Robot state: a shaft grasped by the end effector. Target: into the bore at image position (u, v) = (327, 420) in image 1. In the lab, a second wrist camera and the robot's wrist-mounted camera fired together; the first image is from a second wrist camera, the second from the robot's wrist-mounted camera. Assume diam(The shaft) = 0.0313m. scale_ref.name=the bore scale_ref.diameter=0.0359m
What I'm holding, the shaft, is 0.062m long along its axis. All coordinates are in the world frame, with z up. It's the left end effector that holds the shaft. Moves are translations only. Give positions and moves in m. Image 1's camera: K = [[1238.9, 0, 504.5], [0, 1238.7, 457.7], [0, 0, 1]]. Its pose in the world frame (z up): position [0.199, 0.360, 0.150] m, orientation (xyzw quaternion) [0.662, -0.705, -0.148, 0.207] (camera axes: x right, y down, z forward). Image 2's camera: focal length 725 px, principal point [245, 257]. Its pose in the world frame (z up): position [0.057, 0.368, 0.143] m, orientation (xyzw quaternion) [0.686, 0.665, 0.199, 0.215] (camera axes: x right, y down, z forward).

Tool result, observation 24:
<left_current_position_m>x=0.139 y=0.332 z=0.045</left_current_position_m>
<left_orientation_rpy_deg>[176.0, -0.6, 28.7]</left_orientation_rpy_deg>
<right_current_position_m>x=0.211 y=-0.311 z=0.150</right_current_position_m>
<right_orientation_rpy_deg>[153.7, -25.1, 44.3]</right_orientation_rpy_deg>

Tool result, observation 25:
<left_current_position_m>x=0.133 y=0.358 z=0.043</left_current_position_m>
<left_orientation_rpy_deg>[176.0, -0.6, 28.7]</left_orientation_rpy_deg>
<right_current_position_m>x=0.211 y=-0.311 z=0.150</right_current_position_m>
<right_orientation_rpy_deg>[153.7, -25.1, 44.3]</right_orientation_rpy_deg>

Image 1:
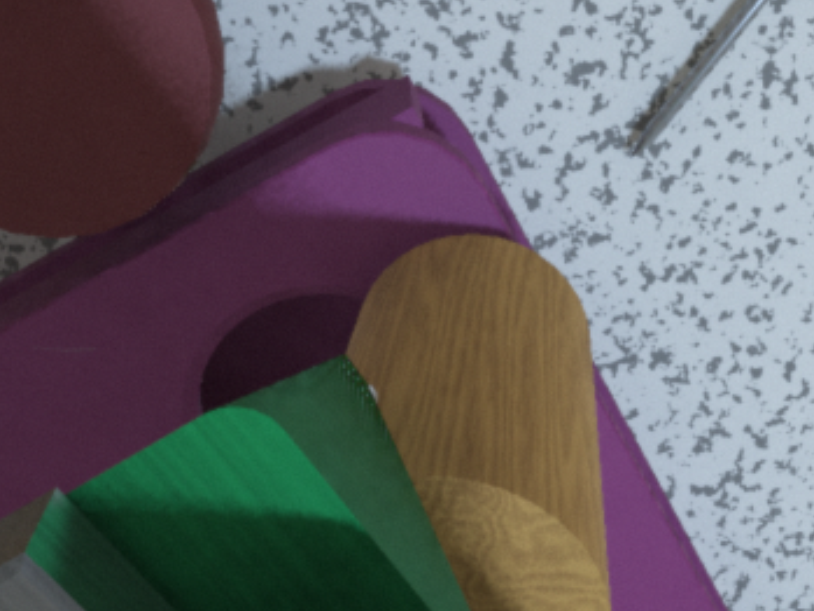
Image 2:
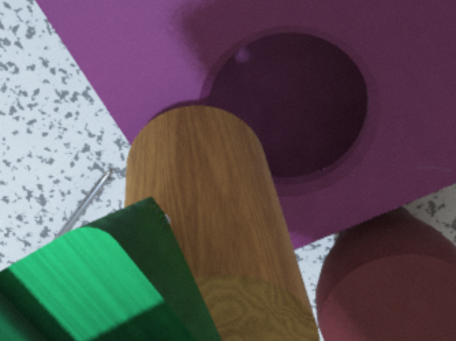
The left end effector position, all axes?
x=0.133 y=0.358 z=0.043
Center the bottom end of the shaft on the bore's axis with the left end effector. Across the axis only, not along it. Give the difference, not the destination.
x=-0.011 y=0.021 z=0.000
